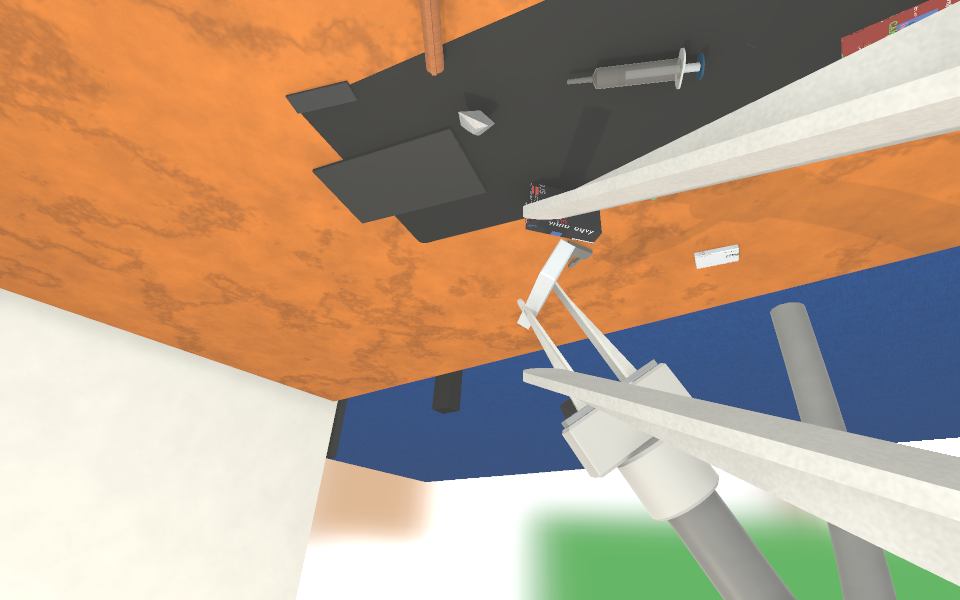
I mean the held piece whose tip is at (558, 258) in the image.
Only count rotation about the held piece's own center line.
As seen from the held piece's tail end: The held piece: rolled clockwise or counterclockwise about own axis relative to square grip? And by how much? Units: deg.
clockwise, 26°
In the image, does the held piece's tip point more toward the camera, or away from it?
toward
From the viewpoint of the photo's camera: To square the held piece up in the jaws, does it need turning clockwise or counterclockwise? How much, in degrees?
clockwise, 26°
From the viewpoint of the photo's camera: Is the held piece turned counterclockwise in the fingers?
yes
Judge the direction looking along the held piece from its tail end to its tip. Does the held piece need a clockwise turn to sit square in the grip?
no
